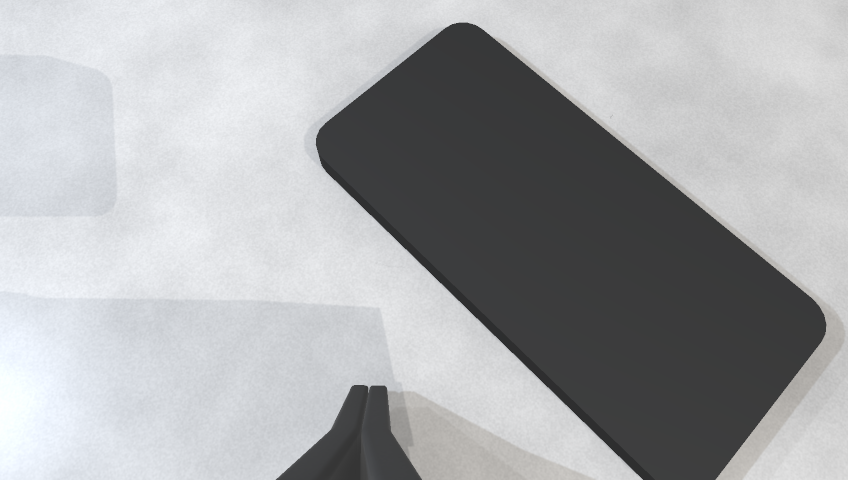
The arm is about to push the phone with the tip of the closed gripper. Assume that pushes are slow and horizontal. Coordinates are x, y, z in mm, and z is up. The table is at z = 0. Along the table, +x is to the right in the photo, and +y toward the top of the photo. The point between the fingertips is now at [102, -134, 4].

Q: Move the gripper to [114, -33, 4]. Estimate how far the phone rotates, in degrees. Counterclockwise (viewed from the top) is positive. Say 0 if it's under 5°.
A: -25
